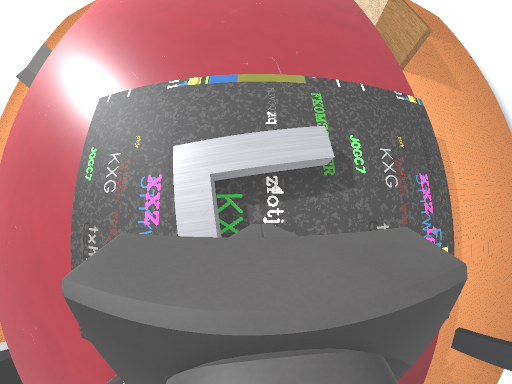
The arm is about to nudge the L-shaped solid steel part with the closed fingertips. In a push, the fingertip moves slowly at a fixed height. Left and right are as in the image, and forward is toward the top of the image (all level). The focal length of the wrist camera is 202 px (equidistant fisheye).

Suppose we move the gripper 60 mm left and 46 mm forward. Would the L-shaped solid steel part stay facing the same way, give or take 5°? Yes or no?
No
